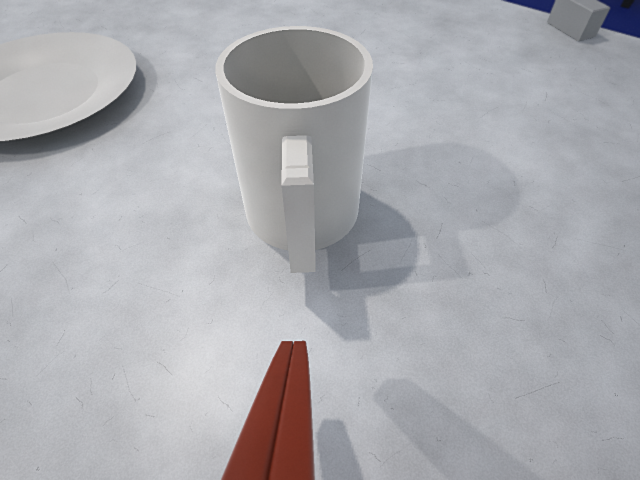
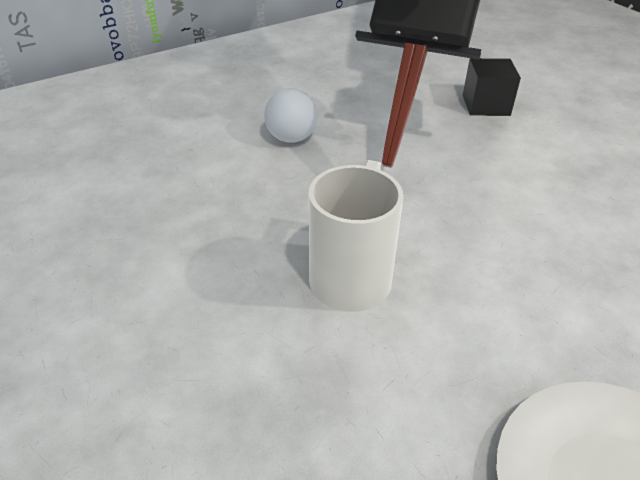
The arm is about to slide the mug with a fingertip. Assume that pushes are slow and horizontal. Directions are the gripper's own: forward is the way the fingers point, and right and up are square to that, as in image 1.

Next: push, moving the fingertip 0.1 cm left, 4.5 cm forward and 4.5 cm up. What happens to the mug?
It slides along with almost no turn.

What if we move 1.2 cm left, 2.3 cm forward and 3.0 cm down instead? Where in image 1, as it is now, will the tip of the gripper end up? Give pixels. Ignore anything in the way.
(270, 400)

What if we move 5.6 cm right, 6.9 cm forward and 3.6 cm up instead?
(408, 235)

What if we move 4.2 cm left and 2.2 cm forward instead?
(198, 333)

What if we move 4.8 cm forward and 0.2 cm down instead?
(300, 318)
